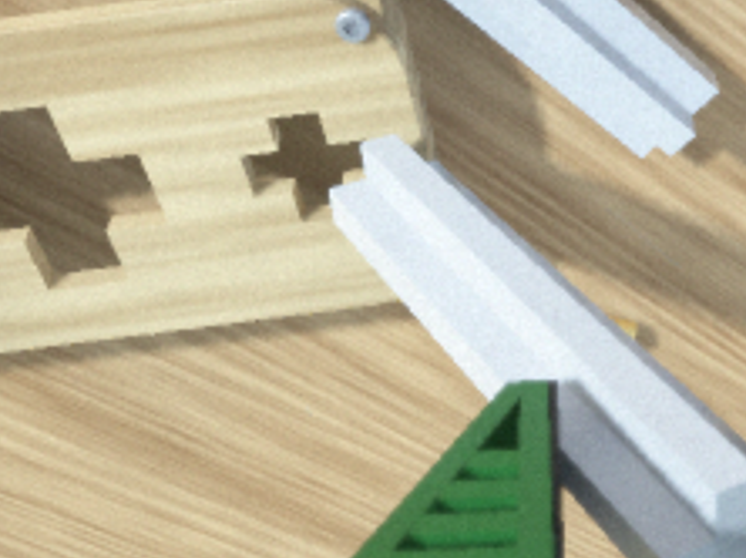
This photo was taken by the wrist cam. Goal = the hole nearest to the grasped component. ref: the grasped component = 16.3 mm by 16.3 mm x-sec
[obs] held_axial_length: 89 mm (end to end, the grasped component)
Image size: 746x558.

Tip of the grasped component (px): x=385, y=190

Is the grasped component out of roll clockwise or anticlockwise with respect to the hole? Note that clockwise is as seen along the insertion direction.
Clockwise

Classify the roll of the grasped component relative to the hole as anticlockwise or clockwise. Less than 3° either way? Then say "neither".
Clockwise
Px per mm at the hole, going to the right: 7.1

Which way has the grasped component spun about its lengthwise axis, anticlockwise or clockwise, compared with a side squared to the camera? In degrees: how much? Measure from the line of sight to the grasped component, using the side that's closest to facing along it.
32° clockwise
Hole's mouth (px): x=309, y=169
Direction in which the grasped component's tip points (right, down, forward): [-0.51, -0.46, 0.73]

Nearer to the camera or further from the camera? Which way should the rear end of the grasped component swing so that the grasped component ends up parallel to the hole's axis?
Further
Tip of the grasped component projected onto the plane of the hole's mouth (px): x=388, y=168

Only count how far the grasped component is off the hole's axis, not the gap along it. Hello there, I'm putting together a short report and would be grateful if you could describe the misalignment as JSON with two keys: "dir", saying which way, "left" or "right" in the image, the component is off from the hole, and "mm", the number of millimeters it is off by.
{"dir": "right", "mm": 11.0}

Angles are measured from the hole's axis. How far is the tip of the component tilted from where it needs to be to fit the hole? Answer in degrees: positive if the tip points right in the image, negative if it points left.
-23°

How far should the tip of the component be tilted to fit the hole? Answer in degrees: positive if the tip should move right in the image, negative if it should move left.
+23°
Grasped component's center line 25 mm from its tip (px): x=457, y=264
